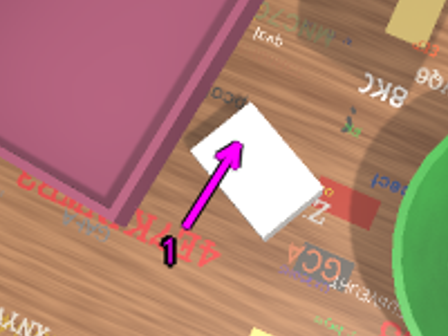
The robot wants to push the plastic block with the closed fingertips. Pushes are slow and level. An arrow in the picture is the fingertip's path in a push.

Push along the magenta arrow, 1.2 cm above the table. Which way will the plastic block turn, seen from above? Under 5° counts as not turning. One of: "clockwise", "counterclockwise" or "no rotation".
clockwise
